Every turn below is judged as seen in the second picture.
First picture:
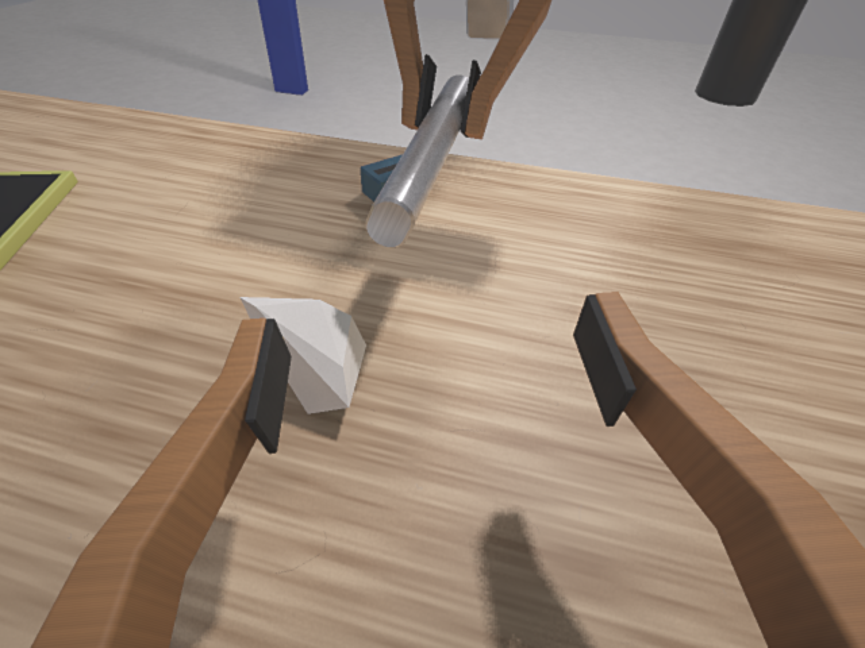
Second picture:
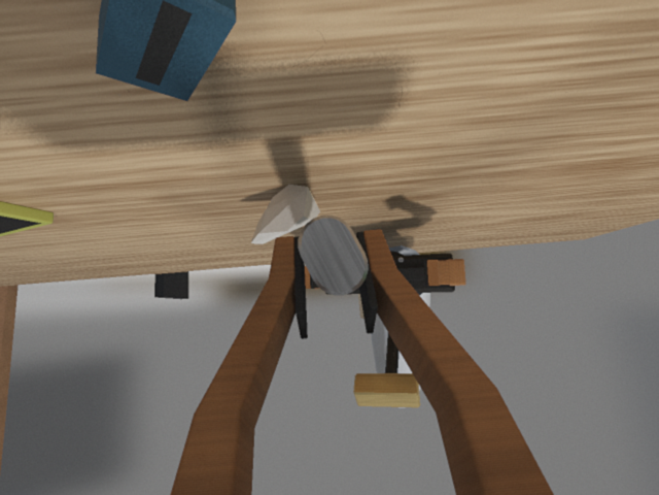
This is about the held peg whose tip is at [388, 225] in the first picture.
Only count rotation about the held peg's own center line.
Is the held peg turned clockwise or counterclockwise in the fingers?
counterclockwise

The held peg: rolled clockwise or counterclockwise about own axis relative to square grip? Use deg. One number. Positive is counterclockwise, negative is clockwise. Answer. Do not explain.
23
